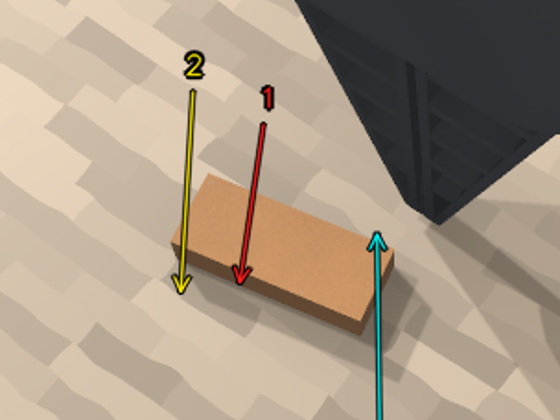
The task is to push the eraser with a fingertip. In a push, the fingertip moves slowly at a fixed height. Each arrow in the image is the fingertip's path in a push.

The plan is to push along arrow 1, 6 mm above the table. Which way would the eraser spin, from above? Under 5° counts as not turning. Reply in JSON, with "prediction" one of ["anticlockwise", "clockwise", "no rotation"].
{"prediction": "anticlockwise"}
